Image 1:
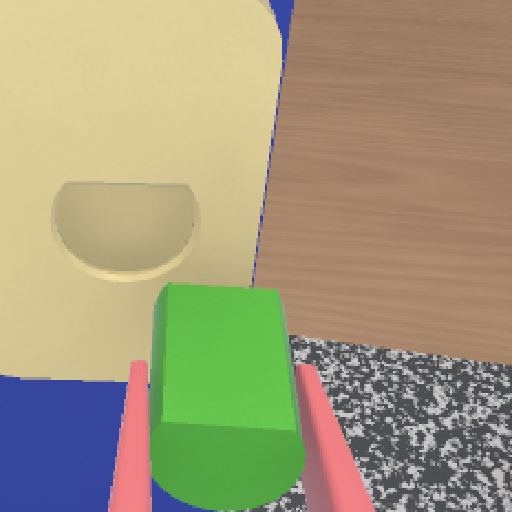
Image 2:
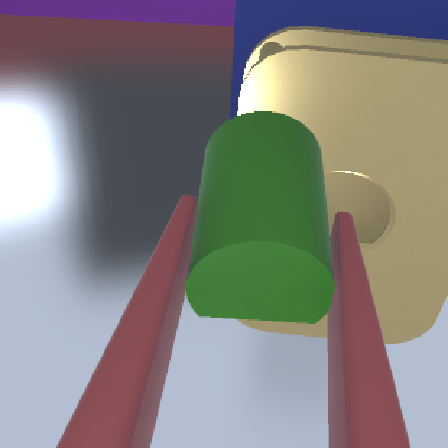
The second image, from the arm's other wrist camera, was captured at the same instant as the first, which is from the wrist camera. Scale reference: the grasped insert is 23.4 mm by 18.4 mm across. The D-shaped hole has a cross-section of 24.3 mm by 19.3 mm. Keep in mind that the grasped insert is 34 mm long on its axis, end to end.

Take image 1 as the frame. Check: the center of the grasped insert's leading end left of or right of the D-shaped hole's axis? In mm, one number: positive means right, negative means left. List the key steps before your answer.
Leading end at (218, 315), D-shaped hole at (125, 222)
Gap along the axis ≈ 4.8 mm
Pushed straight in, it lands at (216, 299)
Its miss has a component of 87.3 px right
Scale that way ≈ 5.58 px/mm
Offset = 87.3 / 5.58 = 15.6 mm
Final answer: 15.6

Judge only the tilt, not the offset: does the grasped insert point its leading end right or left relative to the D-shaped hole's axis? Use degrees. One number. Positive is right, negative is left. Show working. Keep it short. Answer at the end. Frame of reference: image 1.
Leading end at (218, 315)
30 mm back along its center line: (223, 437)
If it were straight, that would be at (233, 442)
The difference has a component of 9.6 px left
At about 6.61 px/mm, that's 9.6 / 6.61 = 1.5 mm
Its tail end leans asin(1.5 / 30) = 3° that way, so its leading end points right
Final answer: 3

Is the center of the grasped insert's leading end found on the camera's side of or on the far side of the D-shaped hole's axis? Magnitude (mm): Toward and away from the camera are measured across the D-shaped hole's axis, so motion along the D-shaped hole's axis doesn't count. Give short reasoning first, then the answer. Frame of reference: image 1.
Image 1: leading end at (218, 315), D-shaped hole at (125, 222)
Image 2: leading end at (263, 162), D-shaped hole at (335, 218)
Let g be the gap along the axis, d the offset away from image 1's camera, and s the offset to the right in image 1
s ≈ 15.6 mm
In image 1 it looks 16.5 mm out along the axis: 0.56 g + 0.82 d - 0.08 s = 16.5
In image 2 it looks -12.0 mm out along the axis: 0.64 g - 0.76 d - 0.08 s = -12.0
Solving: g = 4.9 mm, d = 18.3 mm
Final answer: far side, 18.3 mm

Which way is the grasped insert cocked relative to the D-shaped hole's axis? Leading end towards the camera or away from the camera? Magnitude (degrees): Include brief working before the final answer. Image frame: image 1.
If it were straight, the grasped insert would be seen about 40° from end-on
It's seen about 38° from end-on
Its tail end leans 40 - 38 = 2° towards the camera, so its leading end points away from the camera
Final answer: away, 2 degrees

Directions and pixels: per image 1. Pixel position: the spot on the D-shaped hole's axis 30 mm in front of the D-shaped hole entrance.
(122, 337)

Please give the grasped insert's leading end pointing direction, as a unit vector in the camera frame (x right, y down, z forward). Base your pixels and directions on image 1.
[0.10, -0.56, 0.83]

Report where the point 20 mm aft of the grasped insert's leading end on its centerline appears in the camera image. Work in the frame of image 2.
(261, 231)

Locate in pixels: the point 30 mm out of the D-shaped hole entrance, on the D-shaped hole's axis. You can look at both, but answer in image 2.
(340, 321)

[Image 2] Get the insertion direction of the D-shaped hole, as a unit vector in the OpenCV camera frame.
[0.07, -0.67, 0.73]

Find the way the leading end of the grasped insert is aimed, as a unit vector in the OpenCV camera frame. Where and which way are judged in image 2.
[0.02, -0.71, 0.71]

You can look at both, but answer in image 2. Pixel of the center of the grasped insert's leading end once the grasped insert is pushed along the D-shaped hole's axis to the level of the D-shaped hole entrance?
(264, 149)

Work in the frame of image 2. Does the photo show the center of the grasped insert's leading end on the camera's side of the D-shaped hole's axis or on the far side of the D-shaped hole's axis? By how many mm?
camera's side, 18.3 mm

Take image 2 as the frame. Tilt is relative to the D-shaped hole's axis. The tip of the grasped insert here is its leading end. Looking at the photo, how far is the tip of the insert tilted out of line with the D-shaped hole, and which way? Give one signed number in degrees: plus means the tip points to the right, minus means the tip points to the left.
-3°

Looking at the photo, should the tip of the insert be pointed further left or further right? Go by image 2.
It should be pointed further right.
